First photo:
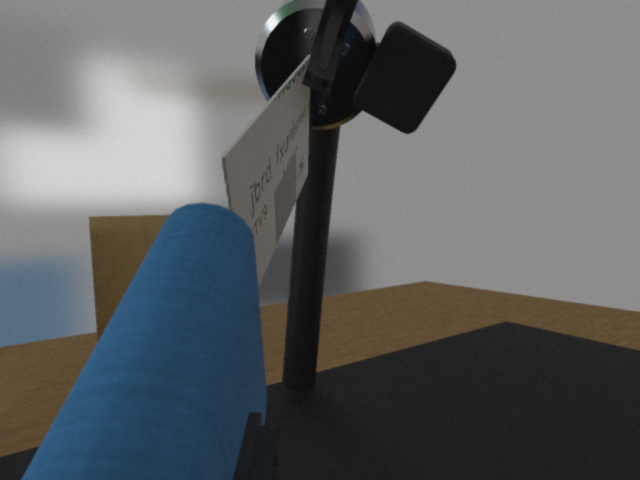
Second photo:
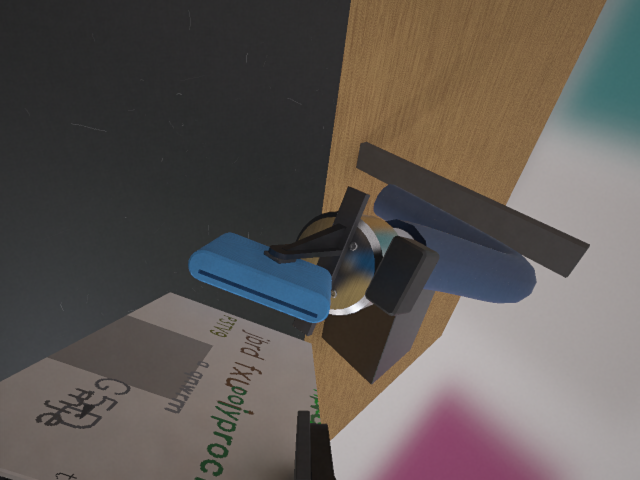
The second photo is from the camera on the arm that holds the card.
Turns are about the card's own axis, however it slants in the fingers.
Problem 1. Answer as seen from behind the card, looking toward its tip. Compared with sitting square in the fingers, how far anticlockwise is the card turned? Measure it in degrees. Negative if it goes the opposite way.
-18

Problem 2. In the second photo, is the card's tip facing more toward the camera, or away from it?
away
